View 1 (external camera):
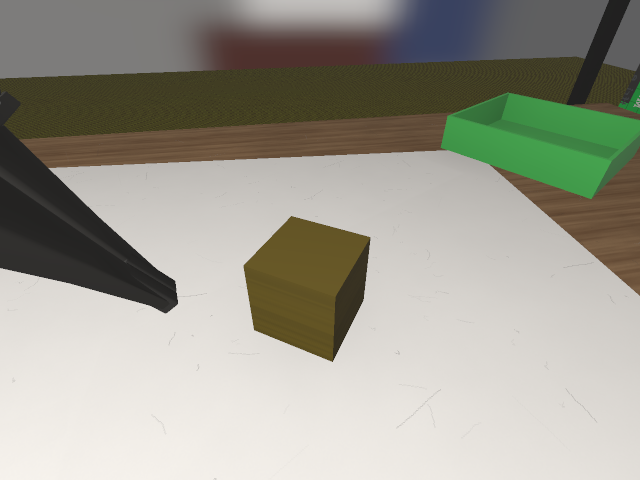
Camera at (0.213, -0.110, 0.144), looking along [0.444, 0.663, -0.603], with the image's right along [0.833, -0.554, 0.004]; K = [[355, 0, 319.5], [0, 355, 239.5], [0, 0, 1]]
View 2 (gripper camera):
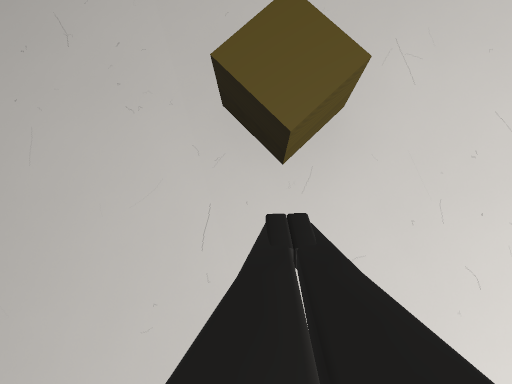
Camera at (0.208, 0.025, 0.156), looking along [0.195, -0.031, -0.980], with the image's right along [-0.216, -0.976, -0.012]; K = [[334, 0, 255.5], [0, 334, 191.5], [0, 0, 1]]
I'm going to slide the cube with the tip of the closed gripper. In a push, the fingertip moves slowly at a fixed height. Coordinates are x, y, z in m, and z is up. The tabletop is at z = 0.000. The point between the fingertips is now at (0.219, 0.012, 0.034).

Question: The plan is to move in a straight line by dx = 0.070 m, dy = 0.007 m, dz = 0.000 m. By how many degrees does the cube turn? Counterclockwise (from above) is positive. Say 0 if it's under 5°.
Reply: -19

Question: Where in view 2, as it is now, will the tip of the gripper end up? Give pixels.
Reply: (230, 57)

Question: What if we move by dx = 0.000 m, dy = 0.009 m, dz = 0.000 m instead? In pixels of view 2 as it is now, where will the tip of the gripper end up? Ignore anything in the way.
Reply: (263, 227)

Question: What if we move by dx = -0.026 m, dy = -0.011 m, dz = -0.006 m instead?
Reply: (329, 284)

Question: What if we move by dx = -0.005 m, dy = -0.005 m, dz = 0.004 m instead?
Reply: (303, 232)
